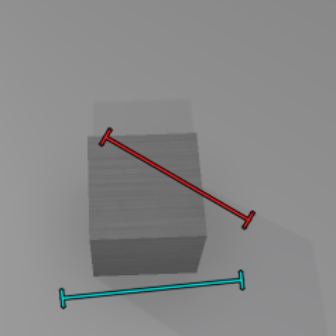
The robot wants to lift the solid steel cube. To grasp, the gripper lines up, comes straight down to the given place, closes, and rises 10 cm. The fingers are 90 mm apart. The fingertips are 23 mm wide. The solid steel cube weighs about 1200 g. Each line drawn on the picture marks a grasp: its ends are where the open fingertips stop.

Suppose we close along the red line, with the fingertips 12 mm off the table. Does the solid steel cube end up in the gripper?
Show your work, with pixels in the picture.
Open fingertips: (105, 137) and (248, 220)
Way in: clear.
The fingers overlap it by 41 mm from their tips.
They meet a corner or a slope.
That's too steep for friction to hold.
Answer: No
